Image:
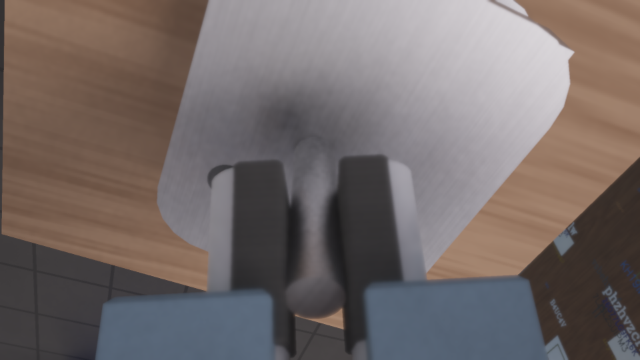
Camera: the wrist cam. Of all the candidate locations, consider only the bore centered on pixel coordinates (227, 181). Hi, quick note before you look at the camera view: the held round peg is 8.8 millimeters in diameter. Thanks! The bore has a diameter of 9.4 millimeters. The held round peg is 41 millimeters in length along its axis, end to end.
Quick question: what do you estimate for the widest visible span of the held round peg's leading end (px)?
41 px
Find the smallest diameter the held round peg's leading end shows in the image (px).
35 px
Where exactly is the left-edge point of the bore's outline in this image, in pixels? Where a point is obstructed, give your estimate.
[207, 177]
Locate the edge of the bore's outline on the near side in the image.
[229, 165]
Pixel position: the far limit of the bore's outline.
[225, 196]
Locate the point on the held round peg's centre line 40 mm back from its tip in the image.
[314, 295]
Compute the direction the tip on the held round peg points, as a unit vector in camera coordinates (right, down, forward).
[-0.01, -0.56, 0.83]
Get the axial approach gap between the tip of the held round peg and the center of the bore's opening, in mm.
0.4 mm
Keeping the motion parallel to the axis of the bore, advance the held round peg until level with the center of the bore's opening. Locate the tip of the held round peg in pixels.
[314, 153]
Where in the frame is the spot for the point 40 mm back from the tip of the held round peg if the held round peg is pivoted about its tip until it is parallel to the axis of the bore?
[306, 306]
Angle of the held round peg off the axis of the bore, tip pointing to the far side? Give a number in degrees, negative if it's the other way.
3.7
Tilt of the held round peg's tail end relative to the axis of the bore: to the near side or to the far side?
Near side
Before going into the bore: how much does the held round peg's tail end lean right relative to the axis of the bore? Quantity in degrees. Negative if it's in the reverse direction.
1.0
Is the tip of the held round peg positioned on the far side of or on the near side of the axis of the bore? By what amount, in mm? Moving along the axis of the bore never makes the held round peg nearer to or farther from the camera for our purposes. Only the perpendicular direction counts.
Near side, 11.9 mm
